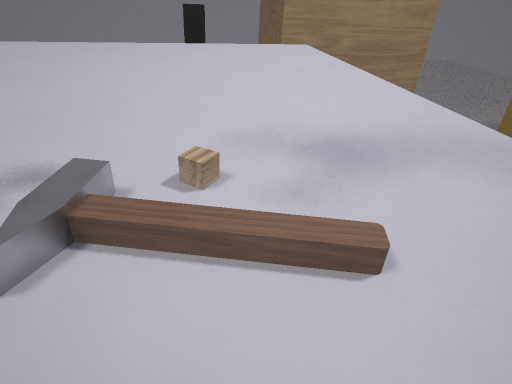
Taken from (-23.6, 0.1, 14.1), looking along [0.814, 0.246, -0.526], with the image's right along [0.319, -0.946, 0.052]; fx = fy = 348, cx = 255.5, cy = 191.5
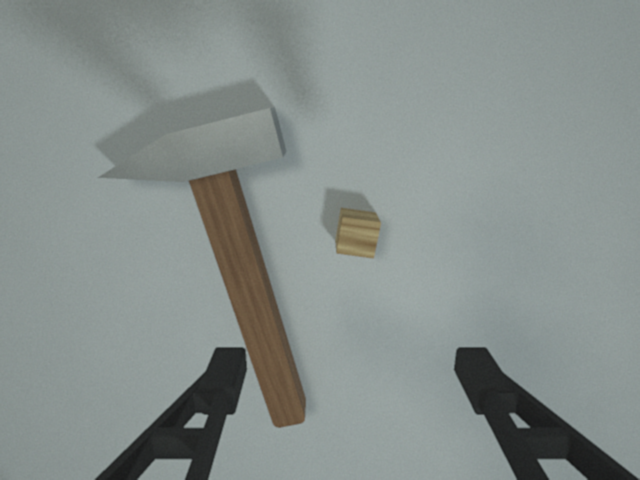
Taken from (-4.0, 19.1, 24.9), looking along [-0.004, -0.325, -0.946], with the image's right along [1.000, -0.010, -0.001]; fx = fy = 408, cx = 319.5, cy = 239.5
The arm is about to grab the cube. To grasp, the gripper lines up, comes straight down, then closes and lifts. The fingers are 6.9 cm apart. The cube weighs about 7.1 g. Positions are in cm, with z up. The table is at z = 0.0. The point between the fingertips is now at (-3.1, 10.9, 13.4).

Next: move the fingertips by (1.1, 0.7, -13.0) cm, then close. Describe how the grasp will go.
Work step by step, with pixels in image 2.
Open fingertips: (298, 225) and (408, 225)
Their height above the table: 0.3 cm
Way in: clear.
The fingers overlap it by 1.9 cm from their tips.
Width at the pads: 2.3 cm
Once gripped, the pads press on it about 5° from head-on.
Weight: about 7.1 g
Center of mass: (356, 232), 0.2 cm horizontally from the middle of where it's gripped
The pads can hold that.
Answer: It's held firmly, and lifts cleanly.
